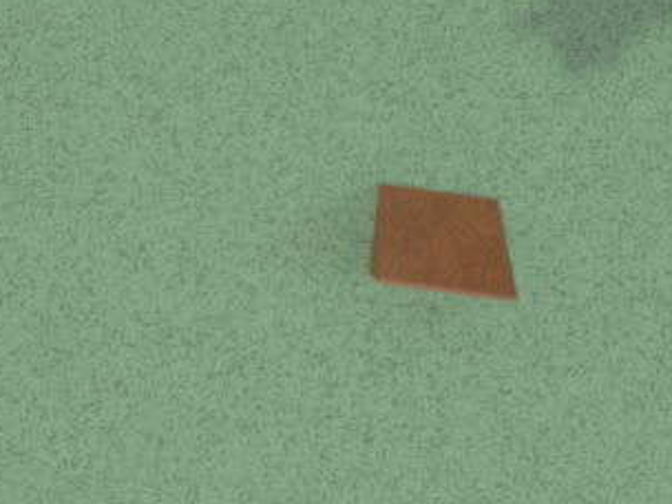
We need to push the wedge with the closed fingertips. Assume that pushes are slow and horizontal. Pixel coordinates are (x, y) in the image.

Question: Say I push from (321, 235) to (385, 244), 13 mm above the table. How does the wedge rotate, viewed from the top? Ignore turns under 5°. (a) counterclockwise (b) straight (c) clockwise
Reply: b
